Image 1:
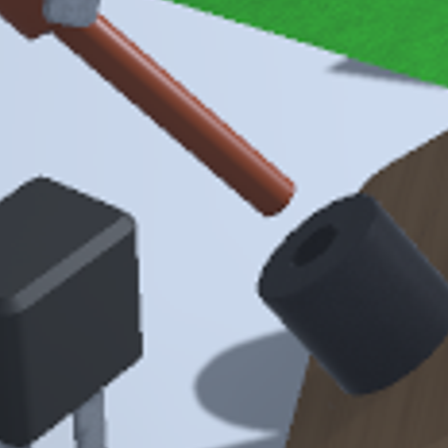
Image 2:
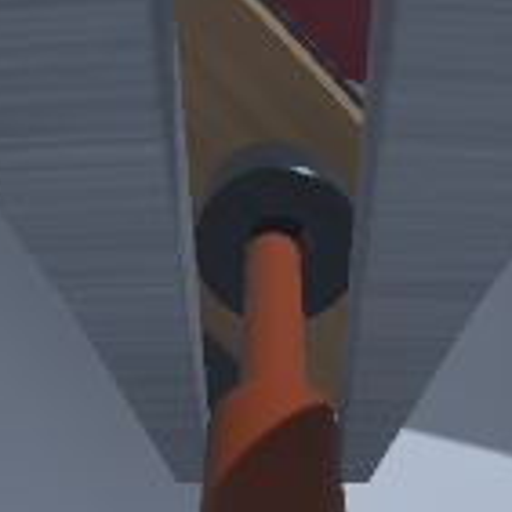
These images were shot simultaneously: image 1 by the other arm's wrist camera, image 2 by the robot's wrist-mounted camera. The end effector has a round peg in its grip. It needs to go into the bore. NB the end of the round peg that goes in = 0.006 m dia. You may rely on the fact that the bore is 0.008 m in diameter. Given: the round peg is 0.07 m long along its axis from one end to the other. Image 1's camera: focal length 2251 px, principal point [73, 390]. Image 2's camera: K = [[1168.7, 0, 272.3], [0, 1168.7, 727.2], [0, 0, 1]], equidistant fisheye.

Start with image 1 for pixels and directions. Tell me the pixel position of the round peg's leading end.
[281, 202]
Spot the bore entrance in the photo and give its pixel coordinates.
[314, 245]
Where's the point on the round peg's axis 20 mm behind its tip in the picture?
[173, 108]
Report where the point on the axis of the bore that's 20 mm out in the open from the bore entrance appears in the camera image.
[220, 139]
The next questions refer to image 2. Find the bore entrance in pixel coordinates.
[279, 246]
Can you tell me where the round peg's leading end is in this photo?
[272, 255]
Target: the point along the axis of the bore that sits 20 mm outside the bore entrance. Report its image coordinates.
[285, 294]
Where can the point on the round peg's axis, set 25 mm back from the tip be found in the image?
[272, 351]
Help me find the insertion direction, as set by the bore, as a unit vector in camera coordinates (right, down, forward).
[-0.03, -0.62, 0.78]
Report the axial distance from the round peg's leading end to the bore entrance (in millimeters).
7
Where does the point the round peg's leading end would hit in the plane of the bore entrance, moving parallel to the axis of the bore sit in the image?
[271, 239]
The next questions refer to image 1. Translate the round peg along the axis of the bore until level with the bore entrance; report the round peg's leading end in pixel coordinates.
[315, 240]
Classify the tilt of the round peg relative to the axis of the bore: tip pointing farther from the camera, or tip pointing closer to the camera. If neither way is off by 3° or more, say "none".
none
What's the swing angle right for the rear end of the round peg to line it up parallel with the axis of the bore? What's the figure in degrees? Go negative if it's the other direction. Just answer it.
7.1
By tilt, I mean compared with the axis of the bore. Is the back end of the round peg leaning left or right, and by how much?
Left, 7.1°
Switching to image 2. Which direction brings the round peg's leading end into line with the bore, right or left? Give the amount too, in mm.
1 mm right
